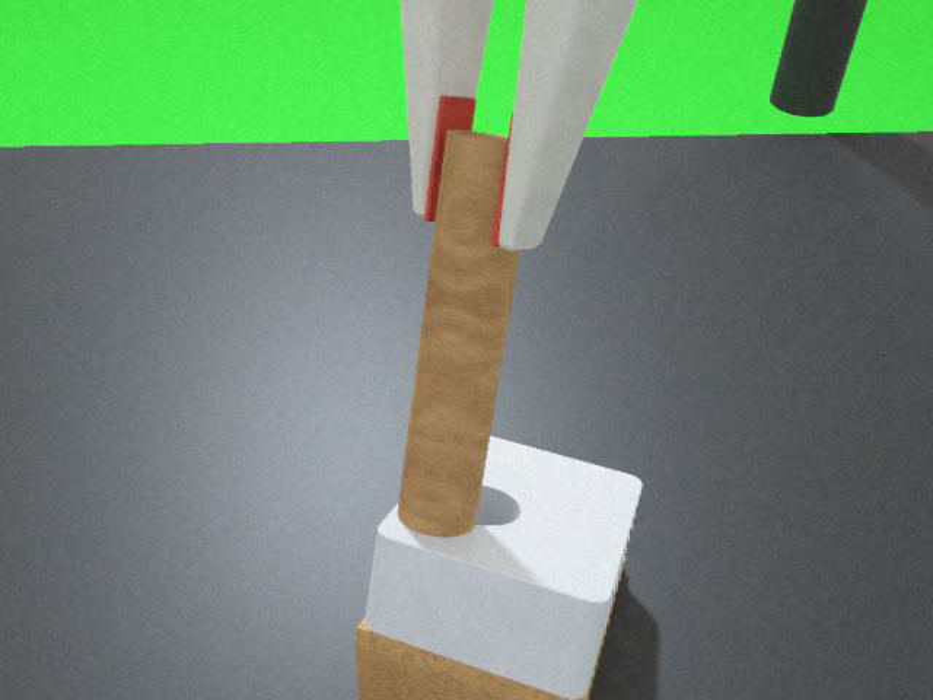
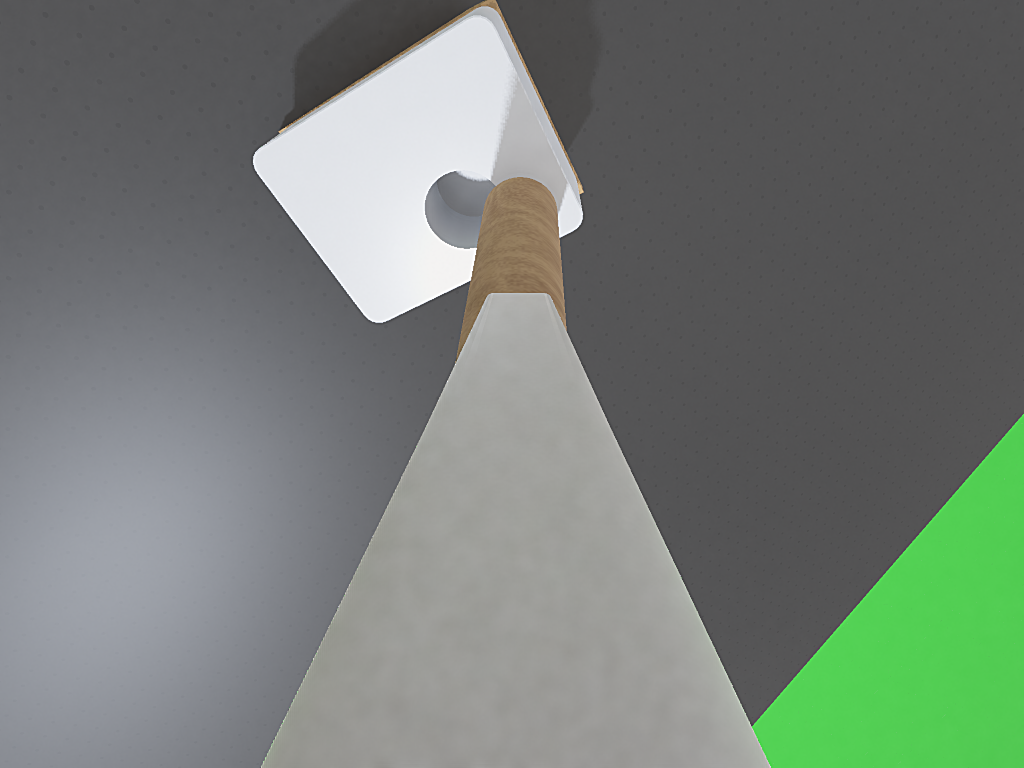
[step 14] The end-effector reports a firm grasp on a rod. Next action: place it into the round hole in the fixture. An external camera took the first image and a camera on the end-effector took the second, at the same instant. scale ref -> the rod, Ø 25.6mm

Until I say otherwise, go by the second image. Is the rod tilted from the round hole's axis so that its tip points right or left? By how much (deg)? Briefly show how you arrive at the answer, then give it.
Tip at (520, 214)
50 mm back along its center line: (516, 281)
If it were straight, that would be at (517, 277)
The difference has a component of 0.6 px right
At about 3.57 px/mm, that's 0.6 / 3.57 = 0.2 mm
Its rear end leans asin(0.2 / 50) = 0° that way
Answer: 0°
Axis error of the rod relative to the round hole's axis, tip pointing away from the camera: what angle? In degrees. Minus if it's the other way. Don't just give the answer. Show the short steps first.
If it were straight, the rod would be seen about 20° from end-on
It's seen about 21° from end-on
Its rear end leans 21 - 20 = 1° away from the camera, so its tip points towards the camera
Answer: -1
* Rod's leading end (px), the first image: (436, 516)
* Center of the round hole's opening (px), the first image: (480, 504)
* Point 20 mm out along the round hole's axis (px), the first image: (489, 450)
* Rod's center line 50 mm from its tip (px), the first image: (458, 370)
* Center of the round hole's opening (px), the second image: (464, 211)
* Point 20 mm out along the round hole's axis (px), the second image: (458, 232)
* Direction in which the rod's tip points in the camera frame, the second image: [0.03, -0.60, 0.80]
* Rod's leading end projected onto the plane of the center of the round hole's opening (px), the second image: (520, 213)
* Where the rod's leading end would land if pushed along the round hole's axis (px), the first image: (436, 517)
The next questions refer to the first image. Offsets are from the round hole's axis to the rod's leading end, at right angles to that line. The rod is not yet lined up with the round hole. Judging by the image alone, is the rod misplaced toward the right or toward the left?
Toward the left
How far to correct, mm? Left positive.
-13.2 mm
